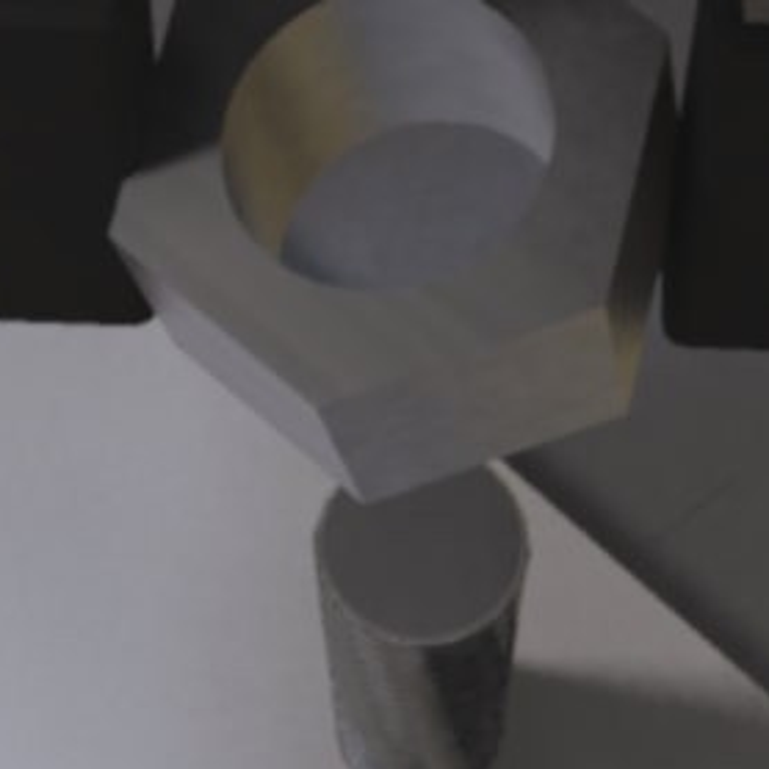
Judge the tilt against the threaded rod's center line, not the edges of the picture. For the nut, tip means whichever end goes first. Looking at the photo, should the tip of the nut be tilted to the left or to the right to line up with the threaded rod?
To the left.
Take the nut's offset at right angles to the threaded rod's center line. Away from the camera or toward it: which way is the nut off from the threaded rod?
away
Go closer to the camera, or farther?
Closer.
